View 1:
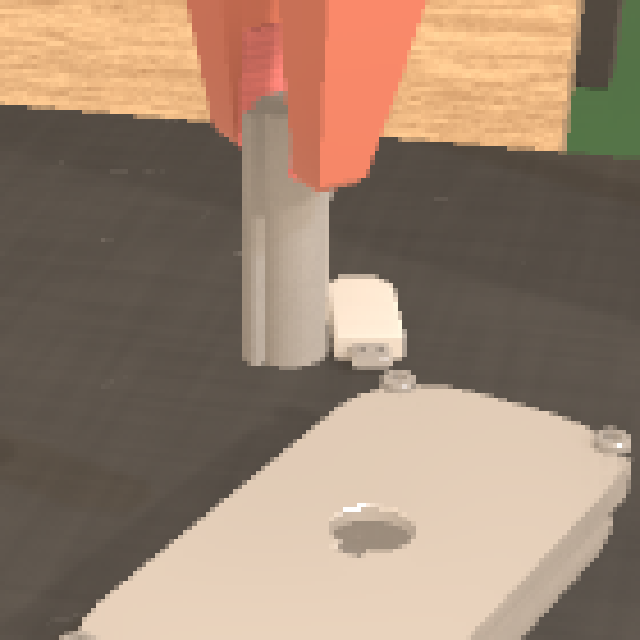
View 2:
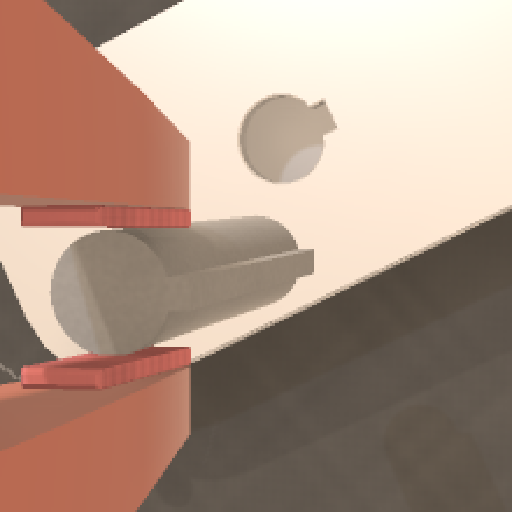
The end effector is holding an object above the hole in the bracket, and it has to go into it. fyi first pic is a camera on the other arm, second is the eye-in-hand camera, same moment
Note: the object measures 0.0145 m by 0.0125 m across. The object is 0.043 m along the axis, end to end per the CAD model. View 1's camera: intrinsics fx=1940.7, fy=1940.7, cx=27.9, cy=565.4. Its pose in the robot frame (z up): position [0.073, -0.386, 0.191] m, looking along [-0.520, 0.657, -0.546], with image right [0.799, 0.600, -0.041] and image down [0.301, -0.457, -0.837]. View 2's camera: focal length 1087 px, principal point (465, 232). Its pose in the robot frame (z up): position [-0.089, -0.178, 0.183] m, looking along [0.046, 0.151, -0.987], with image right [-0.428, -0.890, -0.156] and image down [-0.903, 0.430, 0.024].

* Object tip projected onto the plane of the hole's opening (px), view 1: (284, 489)
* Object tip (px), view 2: (256, 261)
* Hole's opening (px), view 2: (280, 139)
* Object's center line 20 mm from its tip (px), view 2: (200, 273)
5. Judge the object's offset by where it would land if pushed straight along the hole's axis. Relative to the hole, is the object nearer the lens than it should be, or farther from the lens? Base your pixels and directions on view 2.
Nearer
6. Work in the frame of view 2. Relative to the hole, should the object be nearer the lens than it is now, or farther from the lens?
Farther
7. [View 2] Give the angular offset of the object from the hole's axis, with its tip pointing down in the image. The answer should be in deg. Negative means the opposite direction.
-1
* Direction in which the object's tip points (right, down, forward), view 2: [0.15, -0.05, 0.99]
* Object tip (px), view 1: (289, 350)
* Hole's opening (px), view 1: (372, 528)
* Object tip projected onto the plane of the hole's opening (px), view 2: (314, 252)
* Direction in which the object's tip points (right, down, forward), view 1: [0.06, 0.85, 0.53]
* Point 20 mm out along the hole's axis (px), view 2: (236, 130)
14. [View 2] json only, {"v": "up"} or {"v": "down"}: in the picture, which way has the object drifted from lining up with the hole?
{"v": "down"}
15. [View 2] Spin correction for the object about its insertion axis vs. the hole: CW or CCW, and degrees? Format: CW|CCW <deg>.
CCW 25
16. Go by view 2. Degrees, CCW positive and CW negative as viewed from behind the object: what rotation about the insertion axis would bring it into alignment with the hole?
25°
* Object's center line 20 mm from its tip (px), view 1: (290, 240)
